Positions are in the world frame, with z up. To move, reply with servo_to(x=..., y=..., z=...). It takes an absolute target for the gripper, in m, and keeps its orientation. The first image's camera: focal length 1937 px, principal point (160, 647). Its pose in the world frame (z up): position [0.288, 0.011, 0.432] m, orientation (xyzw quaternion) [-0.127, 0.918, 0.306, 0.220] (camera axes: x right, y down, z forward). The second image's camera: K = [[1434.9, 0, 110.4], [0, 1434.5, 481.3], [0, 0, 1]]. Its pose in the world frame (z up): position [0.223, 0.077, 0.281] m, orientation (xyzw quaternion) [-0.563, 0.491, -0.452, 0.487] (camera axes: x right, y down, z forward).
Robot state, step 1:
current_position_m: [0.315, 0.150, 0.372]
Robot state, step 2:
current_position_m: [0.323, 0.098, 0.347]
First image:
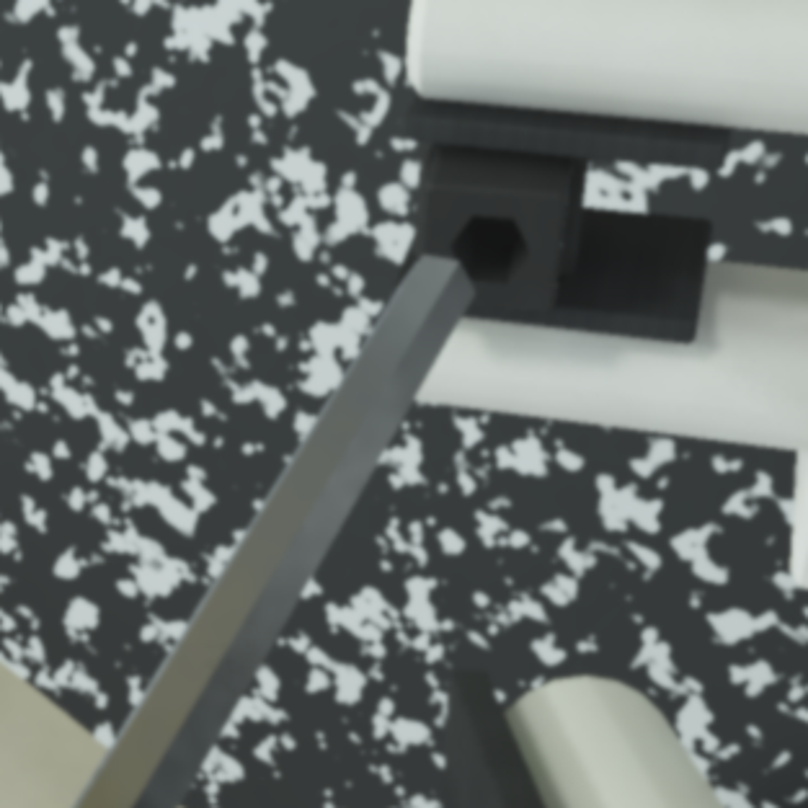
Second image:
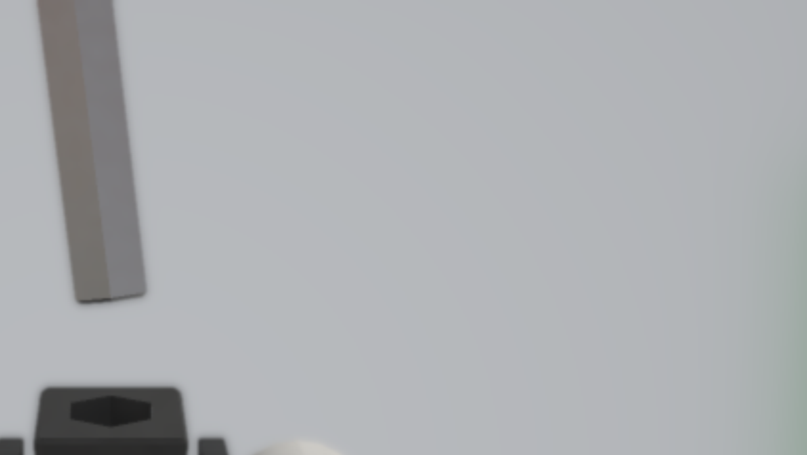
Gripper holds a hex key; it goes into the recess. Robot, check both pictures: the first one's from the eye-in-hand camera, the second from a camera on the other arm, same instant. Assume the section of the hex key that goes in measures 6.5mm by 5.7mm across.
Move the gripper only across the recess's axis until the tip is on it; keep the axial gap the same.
servo_to(x=0.320, y=0.098, z=0.346)

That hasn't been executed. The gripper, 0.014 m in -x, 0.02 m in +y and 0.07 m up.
servo_to(x=0.309, y=0.118, z=0.417)
